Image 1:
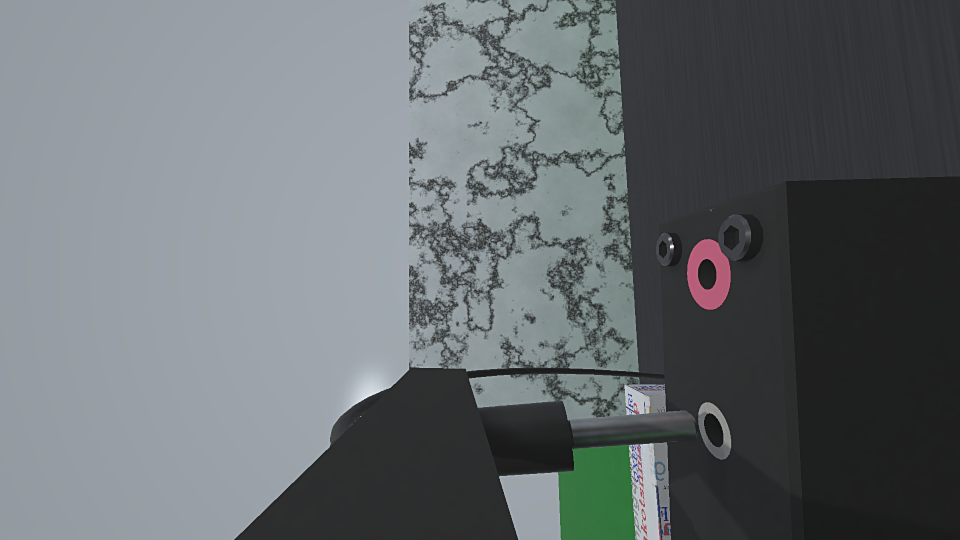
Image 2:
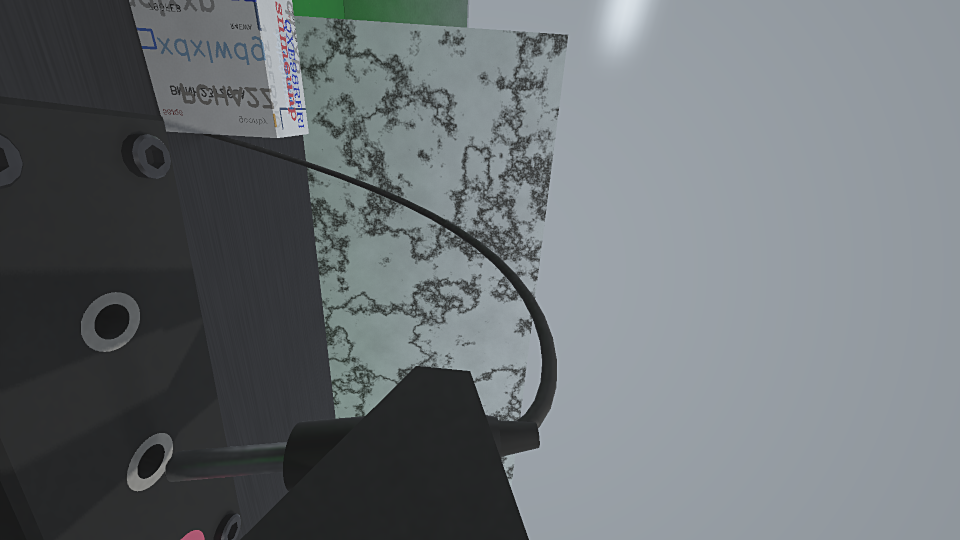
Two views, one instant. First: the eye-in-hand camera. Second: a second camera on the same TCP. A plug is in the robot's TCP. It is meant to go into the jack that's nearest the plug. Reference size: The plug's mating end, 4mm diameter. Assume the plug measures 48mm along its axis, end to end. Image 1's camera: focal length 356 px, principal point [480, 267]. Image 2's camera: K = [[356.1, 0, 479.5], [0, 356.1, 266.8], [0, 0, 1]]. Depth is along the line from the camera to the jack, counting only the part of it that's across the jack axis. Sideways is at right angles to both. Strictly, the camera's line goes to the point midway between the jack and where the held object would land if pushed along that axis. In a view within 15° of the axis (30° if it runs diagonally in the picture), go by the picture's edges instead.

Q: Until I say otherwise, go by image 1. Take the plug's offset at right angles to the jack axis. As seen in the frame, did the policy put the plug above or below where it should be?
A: Above
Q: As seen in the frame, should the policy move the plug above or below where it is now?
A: Below
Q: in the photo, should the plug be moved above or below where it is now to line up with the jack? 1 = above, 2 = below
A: 2
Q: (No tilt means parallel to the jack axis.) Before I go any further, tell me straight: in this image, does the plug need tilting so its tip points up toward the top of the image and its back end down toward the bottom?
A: No
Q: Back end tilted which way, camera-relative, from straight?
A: Away from the camera.
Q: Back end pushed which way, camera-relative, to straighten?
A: Toward the camera.
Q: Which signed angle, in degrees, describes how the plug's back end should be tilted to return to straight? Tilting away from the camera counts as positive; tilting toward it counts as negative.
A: -5°
